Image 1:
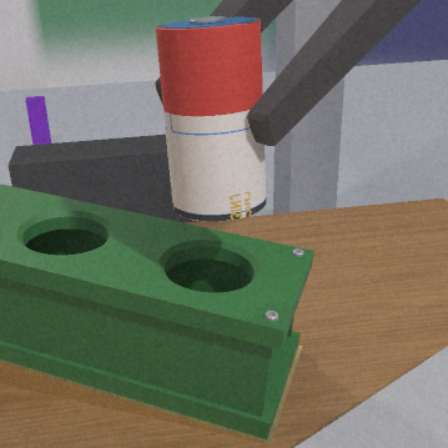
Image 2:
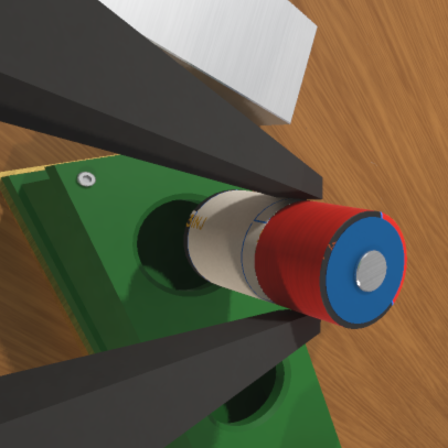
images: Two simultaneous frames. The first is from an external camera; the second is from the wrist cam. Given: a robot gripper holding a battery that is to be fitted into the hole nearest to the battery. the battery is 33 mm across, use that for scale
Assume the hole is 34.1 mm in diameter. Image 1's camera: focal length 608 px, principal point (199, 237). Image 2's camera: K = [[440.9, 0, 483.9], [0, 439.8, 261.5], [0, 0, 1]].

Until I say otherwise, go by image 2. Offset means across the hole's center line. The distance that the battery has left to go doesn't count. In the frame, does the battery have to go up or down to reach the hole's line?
It has to go down in the frame.

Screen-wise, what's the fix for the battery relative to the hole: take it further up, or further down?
Take it further down on the screen.

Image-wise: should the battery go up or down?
Down

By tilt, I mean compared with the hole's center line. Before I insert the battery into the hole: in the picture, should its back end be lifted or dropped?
Lifted
